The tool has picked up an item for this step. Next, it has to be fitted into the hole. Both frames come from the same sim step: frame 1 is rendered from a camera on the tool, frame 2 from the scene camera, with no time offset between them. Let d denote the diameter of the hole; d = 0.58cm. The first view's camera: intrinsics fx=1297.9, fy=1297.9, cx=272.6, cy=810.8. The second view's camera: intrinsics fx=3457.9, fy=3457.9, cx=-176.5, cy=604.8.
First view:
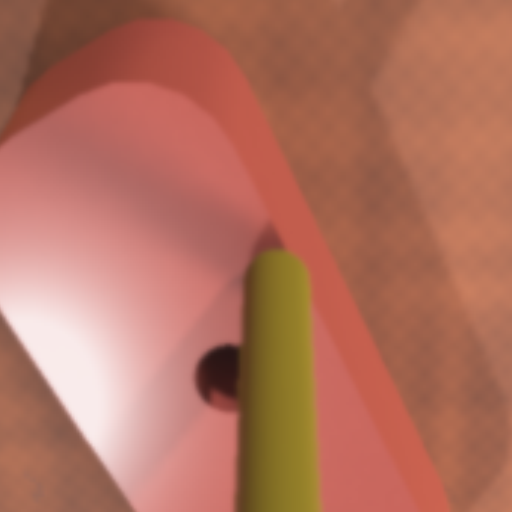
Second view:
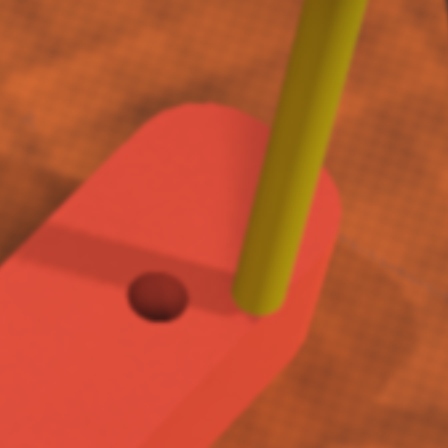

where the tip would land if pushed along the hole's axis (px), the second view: (255, 302)

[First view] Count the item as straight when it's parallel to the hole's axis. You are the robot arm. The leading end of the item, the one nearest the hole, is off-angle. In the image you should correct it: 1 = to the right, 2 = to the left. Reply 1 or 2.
1

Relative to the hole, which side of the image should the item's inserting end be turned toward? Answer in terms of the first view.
Right
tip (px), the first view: (276, 283)
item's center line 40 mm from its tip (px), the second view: (326, 33)
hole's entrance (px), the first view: (230, 379)
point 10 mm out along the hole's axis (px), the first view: (223, 438)
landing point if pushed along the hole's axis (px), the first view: (276, 274)
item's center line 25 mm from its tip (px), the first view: (277, 456)

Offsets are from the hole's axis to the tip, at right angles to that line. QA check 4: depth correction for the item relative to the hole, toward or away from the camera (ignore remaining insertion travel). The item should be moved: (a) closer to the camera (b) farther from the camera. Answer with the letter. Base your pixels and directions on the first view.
b

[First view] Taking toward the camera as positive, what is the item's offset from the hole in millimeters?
8.6 mm
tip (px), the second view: (258, 292)

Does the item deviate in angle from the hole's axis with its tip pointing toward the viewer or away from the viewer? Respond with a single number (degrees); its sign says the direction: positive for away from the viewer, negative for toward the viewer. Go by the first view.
-2

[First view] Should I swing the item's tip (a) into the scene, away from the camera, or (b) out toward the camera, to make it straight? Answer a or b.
a
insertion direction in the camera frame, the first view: [0.03, -0.68, 0.73]
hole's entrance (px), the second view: (157, 297)

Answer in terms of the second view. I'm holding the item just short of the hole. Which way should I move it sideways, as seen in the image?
Left.

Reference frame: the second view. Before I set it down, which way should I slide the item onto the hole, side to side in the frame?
Left
